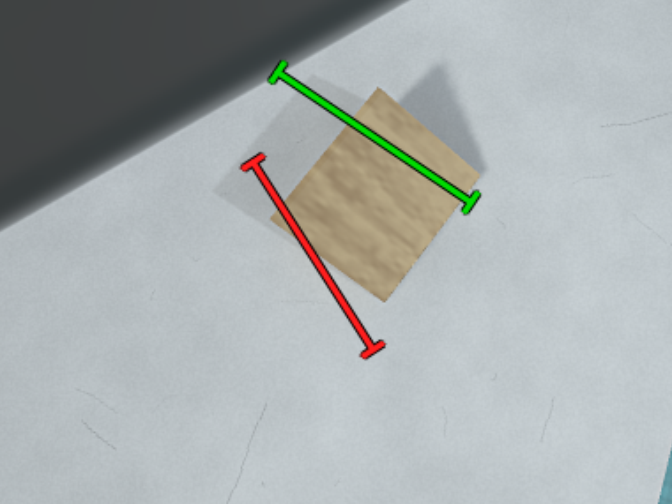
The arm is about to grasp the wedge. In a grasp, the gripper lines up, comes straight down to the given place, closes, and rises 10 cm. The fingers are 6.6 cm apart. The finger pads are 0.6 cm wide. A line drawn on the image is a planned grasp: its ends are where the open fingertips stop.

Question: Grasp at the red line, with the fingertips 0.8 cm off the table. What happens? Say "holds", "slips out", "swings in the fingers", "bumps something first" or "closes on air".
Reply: slips out
